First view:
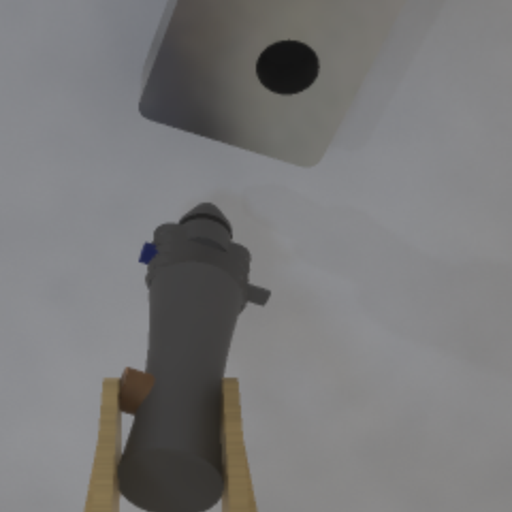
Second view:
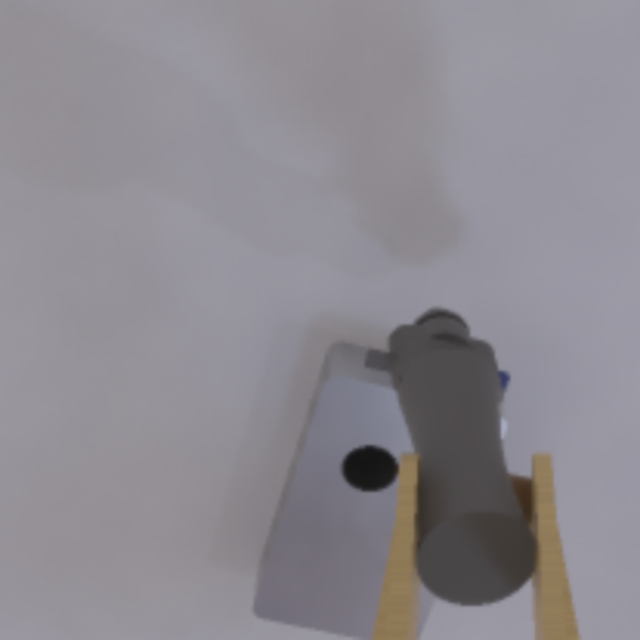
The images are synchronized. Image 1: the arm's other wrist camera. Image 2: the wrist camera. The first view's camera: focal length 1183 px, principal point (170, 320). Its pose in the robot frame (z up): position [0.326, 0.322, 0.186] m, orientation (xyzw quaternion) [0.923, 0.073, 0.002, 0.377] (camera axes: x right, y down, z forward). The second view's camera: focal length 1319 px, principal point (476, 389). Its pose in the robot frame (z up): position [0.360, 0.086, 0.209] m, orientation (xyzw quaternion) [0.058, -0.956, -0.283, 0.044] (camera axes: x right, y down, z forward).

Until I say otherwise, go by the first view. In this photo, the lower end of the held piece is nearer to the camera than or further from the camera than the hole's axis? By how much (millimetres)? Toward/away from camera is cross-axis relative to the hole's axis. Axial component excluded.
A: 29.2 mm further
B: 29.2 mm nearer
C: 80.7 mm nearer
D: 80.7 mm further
A

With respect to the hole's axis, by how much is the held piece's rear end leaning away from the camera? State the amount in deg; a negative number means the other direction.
0

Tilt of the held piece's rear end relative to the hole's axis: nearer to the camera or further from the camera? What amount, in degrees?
0 degrees

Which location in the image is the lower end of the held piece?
(207, 213)

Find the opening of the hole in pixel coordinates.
(287, 67)

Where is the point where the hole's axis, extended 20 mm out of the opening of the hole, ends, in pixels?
(290, 142)

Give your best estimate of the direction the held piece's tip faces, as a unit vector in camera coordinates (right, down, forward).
[0.11, -0.70, 0.71]

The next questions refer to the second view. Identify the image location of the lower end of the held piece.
(436, 320)

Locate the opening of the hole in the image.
(370, 468)

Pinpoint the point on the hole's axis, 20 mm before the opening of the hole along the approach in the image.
(367, 542)

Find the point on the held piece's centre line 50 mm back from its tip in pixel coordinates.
(469, 510)

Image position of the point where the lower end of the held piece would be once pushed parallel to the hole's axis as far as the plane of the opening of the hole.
(436, 319)

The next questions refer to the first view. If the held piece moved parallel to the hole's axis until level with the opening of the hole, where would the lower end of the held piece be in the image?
(207, 212)
